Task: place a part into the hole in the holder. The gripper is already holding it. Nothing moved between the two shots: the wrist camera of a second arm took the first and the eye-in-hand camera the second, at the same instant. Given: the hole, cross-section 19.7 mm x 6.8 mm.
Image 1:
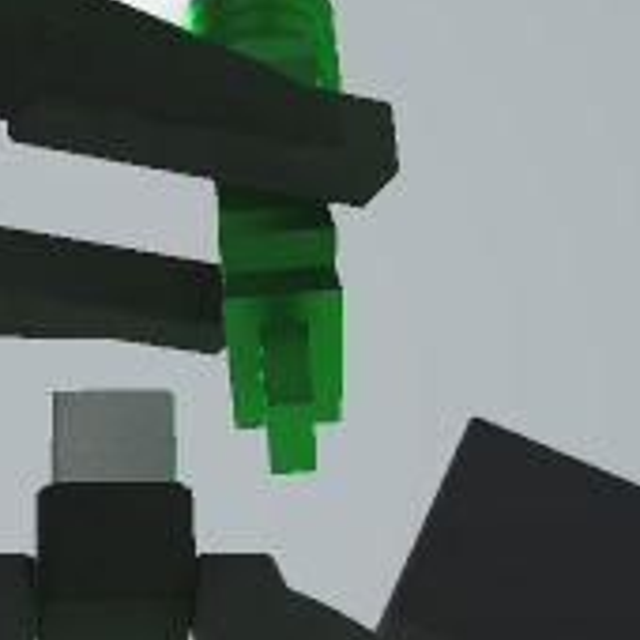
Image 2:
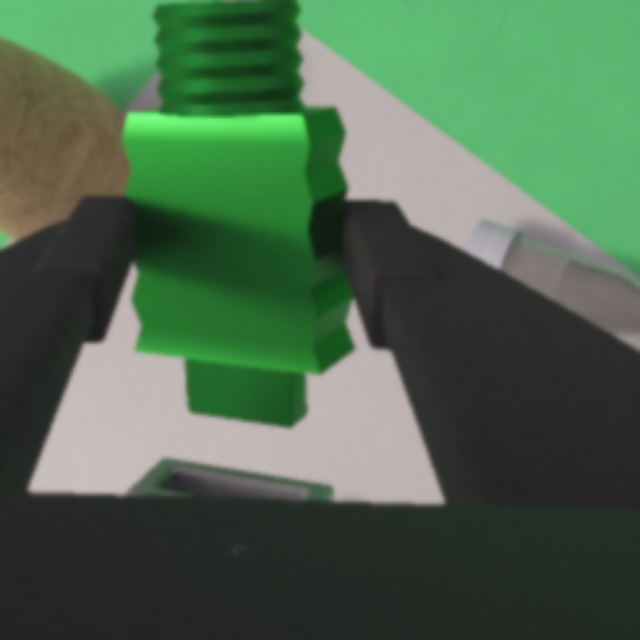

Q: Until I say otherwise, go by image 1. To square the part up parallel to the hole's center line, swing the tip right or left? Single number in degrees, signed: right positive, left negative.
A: -0.3

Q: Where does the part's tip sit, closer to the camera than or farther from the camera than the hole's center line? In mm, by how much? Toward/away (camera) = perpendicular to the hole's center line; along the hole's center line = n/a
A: 7.2 mm farther

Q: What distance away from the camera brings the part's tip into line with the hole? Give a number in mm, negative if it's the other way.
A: -7.2

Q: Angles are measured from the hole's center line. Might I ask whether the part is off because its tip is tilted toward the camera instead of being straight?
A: Yes

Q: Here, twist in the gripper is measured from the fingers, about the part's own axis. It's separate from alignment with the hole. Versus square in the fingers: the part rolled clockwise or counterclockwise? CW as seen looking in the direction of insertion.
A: clockwise

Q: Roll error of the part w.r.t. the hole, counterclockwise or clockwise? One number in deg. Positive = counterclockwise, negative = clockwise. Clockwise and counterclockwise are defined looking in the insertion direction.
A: -7.8
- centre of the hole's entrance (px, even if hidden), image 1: (109, 439)
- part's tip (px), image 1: (291, 440)
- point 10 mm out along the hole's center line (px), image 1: (107, 360)
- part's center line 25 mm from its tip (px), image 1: (276, 260)
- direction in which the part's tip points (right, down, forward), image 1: [0.01, 0.88, -0.48]
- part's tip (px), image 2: (246, 415)
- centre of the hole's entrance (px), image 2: (230, 487)
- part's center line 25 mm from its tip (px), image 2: (238, 256)
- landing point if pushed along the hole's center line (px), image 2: (246, 428)
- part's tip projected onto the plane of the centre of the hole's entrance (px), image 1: (292, 456)
